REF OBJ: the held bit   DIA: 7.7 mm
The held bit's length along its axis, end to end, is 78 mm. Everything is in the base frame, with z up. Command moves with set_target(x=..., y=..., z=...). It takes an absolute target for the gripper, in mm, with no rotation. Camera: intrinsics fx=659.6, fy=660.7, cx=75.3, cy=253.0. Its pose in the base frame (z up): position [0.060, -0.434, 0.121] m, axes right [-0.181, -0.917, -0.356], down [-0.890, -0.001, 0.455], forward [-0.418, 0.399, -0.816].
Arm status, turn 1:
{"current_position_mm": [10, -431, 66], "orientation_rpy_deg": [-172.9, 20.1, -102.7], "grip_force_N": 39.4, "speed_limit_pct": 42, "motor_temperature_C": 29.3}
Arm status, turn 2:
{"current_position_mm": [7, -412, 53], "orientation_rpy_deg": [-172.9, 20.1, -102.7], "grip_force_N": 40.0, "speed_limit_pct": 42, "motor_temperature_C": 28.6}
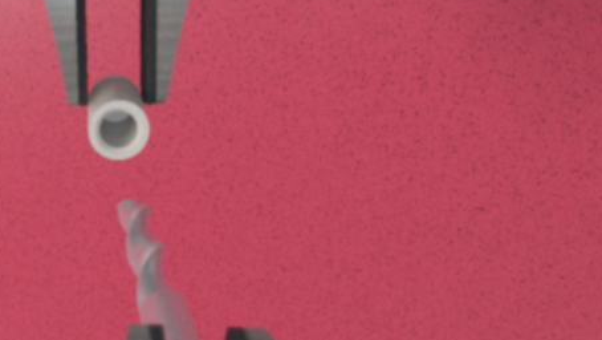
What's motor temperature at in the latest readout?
28.6 C
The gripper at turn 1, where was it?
[10, -431, 66]
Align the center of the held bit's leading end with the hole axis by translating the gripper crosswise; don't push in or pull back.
set_target(x=24, y=-411, z=54)
